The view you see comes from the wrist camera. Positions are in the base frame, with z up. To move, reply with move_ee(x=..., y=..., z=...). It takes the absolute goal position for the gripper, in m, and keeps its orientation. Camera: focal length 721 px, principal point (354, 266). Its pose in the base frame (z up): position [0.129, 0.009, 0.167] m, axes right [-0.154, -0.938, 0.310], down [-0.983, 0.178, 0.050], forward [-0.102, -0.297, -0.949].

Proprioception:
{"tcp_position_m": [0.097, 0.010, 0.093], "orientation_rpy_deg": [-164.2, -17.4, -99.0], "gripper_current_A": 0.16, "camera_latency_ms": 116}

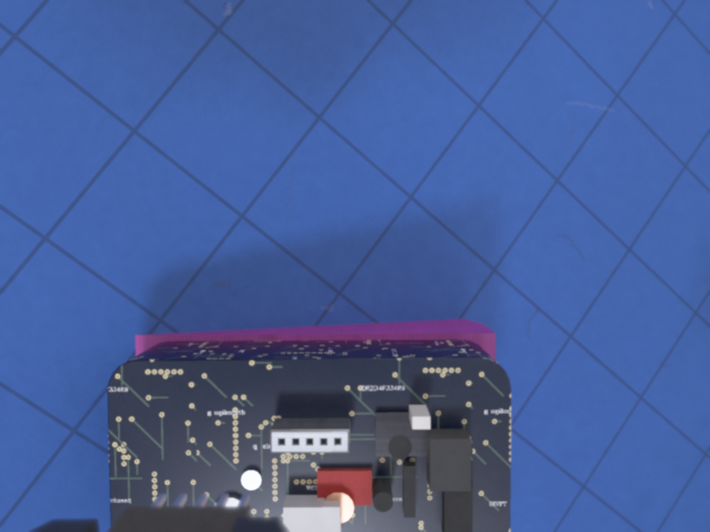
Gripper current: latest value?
0.16 A
